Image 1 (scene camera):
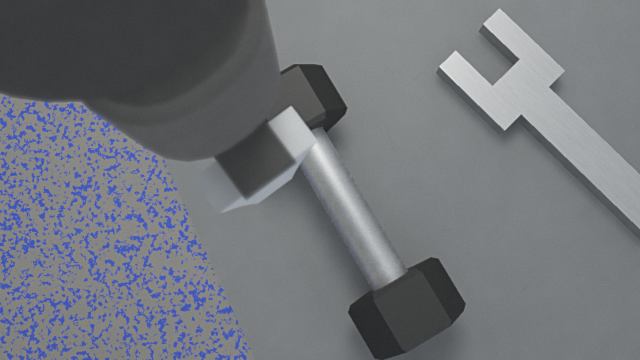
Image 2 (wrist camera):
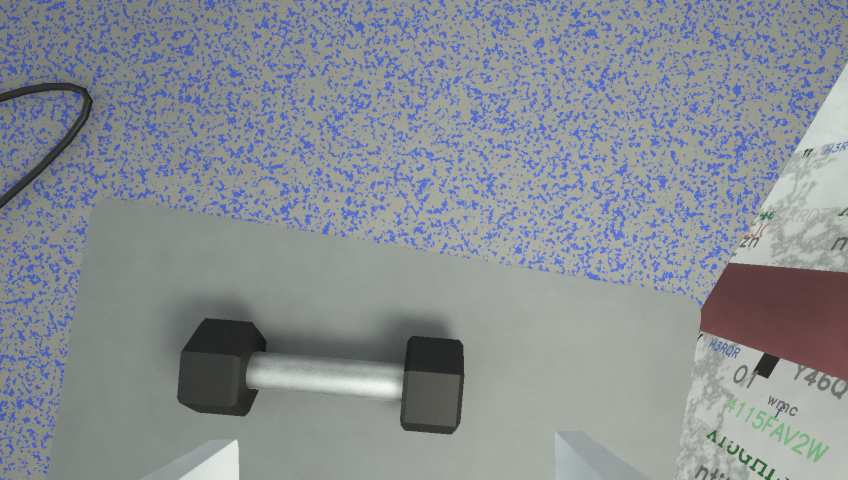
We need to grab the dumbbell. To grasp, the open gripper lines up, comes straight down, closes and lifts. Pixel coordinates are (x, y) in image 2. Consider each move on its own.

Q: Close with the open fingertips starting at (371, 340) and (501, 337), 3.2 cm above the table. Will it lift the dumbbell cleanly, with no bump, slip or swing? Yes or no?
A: No

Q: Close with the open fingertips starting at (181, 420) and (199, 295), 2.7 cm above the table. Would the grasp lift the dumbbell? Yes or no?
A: No

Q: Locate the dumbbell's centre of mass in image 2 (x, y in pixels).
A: (328, 376)
